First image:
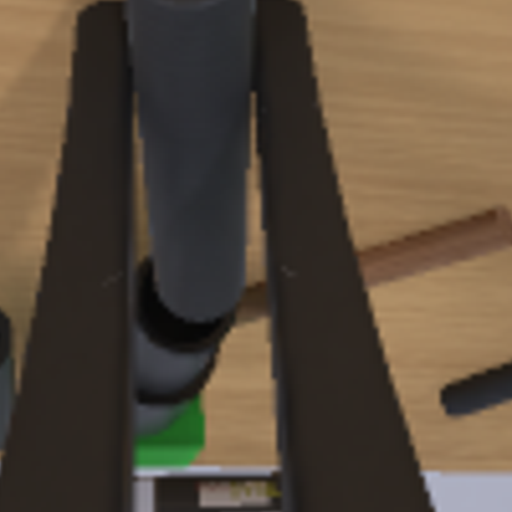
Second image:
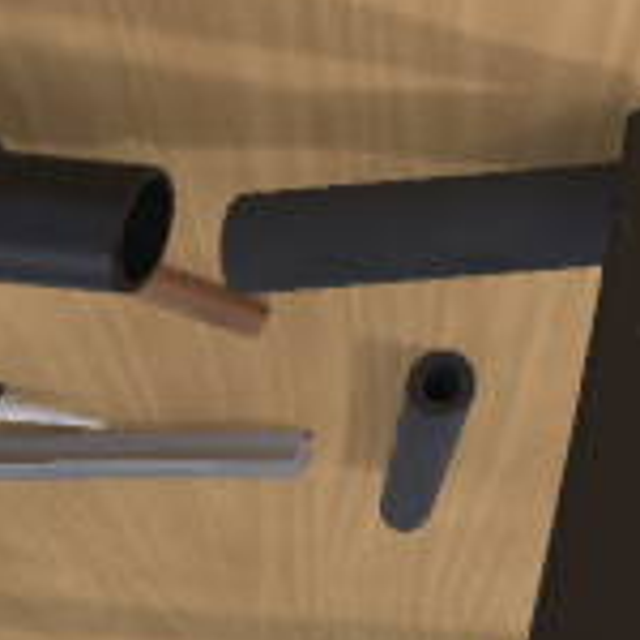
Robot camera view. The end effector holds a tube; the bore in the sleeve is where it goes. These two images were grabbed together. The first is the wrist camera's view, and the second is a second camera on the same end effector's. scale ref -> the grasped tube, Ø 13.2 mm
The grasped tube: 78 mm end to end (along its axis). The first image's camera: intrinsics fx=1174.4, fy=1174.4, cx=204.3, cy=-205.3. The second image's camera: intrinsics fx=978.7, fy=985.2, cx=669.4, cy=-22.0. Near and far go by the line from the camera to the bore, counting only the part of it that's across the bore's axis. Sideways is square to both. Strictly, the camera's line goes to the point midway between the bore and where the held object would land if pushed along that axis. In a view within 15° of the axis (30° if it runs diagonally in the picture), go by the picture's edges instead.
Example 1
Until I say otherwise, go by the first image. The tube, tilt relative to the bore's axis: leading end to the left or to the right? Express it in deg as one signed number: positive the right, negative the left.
12
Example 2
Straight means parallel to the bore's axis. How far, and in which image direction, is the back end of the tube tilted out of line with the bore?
12° to the left
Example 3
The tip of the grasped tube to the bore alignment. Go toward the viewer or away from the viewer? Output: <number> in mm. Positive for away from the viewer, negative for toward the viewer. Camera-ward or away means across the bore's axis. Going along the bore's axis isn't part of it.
1
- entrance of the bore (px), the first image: [184, 296]
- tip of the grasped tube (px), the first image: [200, 274]
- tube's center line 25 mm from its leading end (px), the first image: [197, 196]
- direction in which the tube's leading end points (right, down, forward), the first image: [0.01, 0.69, 0.72]
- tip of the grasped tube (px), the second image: [244, 243]
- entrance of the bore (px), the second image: [146, 229]
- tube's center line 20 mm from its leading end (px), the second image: [391, 231]
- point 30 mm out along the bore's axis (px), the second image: [373, 251]
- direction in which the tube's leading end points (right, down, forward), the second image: [-1.00, 0.09, 0.04]
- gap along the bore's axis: 13 mm
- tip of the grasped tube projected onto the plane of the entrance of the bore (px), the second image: [144, 233]
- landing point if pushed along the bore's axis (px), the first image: [184, 301]
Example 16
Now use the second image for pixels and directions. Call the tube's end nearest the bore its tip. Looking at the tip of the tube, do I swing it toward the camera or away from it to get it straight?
Toward
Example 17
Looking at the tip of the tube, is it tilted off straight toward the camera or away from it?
Away
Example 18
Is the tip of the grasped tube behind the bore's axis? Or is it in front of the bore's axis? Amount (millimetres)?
0 mm
